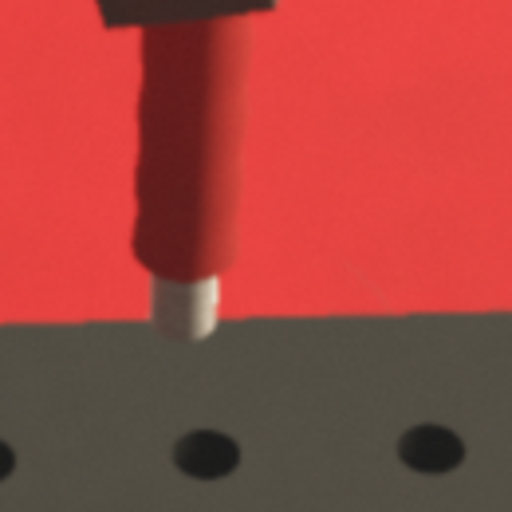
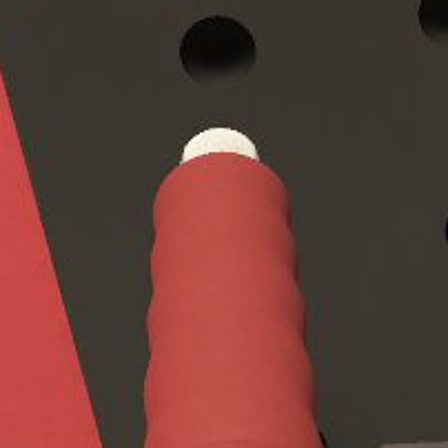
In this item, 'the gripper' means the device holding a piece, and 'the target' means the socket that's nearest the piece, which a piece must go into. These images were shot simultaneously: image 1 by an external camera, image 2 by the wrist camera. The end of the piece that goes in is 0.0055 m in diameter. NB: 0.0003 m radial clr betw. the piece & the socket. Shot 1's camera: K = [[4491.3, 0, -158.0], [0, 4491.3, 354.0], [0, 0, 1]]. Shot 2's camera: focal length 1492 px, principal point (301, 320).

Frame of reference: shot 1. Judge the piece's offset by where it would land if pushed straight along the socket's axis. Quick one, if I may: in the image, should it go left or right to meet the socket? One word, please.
right
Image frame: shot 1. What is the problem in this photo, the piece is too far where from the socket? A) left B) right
A
